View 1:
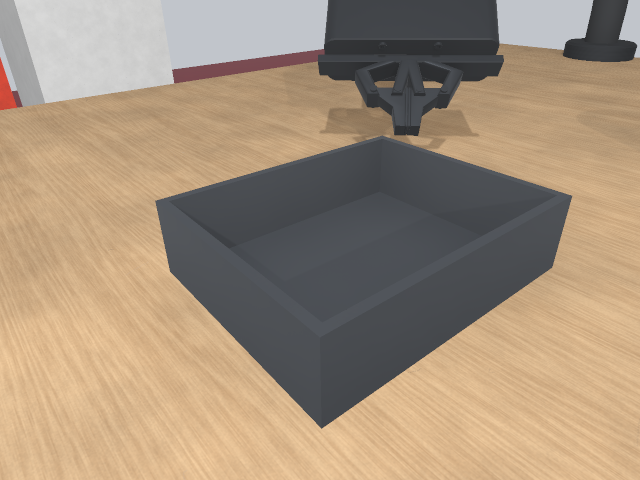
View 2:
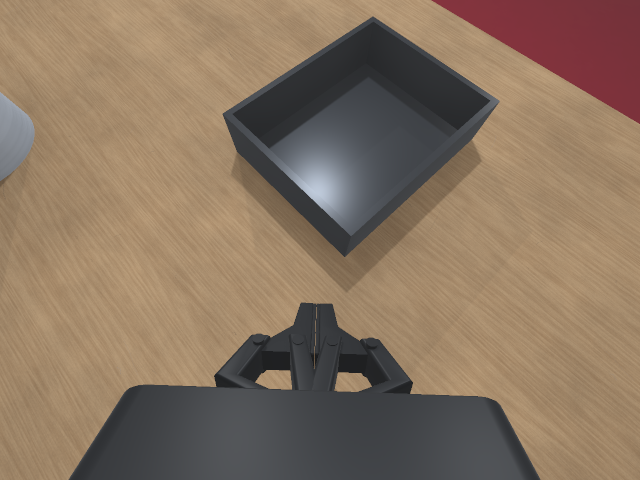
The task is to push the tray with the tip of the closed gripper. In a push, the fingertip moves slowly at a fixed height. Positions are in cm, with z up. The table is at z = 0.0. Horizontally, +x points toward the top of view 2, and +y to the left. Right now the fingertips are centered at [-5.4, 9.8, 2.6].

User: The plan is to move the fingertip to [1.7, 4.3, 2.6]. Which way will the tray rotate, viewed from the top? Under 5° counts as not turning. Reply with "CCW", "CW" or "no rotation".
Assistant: no rotation

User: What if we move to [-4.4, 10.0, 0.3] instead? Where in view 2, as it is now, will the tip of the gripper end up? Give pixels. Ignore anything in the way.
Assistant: [311, 297]
